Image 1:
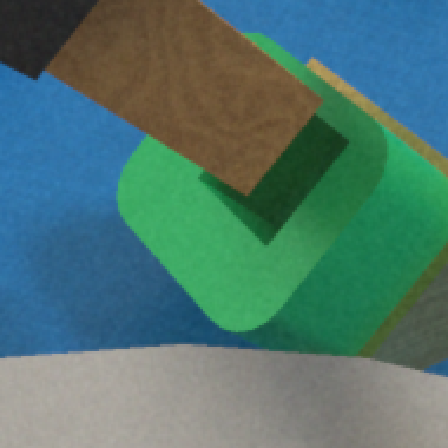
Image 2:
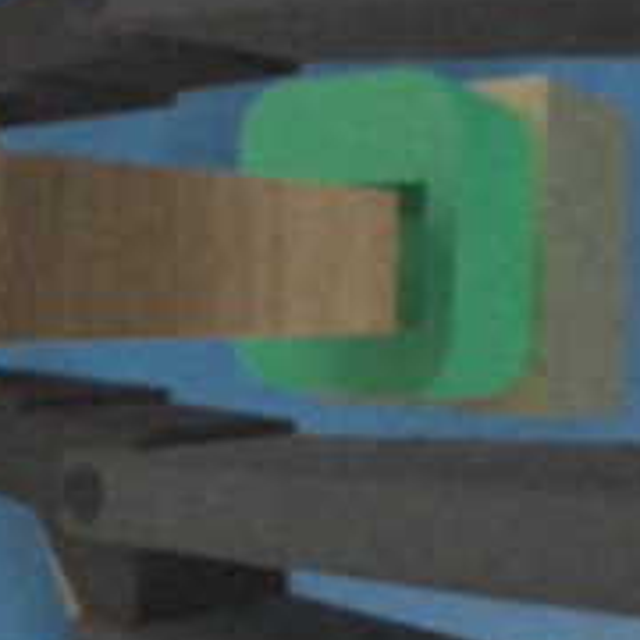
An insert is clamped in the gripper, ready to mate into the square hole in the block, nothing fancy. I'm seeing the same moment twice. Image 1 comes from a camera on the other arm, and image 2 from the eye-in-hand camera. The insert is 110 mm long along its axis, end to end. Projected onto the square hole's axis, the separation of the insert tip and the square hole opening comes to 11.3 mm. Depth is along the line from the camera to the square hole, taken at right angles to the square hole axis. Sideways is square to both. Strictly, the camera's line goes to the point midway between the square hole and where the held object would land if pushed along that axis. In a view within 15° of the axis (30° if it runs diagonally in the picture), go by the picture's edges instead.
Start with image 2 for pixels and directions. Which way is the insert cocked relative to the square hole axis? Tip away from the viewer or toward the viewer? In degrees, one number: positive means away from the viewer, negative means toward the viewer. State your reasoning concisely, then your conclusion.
If it were straight, the insert would be seen about 36° from end-on
It's seen about 36° from end-on
Its tail end leans 36 - 36 = 0°
So: 0

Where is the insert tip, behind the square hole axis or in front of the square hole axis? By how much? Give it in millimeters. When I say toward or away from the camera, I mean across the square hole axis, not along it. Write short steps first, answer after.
Image 2: tip at [344, 261], square hole at [364, 255]
Image 1: tip at [254, 119], square hole at [270, 160]
Let g be the gap along the axis, d the offset away from image 2's camera, and s the offset downward in image 2
s ≈ 1.2 mm
In image 2 it looks 2.8 mm out along the axis: 0.57 g + 0.82 d = 2.8
In image 1 it looks -4.1 mm across the axis (down is positive): 0.98 d + 0.21 s = -4.1
Solving: g = 11.3 mm, d = -4.4 mm
So: In front, 4.4 mm

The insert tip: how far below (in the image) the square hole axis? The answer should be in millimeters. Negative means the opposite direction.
+1.2

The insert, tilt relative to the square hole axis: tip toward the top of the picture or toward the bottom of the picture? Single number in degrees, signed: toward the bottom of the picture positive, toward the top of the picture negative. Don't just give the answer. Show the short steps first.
Tip at [344, 261]
50 mm back along its center line: [95, 251]
If it were straight, that would be at [94, 231]
The difference has a component of 19.2 px toward the bottom of the picture
At about 8.54 px/mm, that's 19.2 / 8.54 = 2.2 mm
Its tail end leans asin(2.2 / 50) = 3° that way, so its tip points toward the top of the picture
So: -3
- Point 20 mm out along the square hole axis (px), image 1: [201, 114]
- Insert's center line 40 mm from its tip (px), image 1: [102, 13]
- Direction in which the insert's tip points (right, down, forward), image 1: [0.58, 0.40, 0.71]
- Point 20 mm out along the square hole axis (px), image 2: [285, 245]
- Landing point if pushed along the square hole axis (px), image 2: [386, 266]
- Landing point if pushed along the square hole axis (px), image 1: [291, 146]

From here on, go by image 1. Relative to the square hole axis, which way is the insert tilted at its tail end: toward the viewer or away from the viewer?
Toward

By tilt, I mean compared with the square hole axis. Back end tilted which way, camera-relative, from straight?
Toward the camera.

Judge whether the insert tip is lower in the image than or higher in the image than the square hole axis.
Higher

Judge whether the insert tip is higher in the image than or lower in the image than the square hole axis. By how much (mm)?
Higher, 4.1 mm
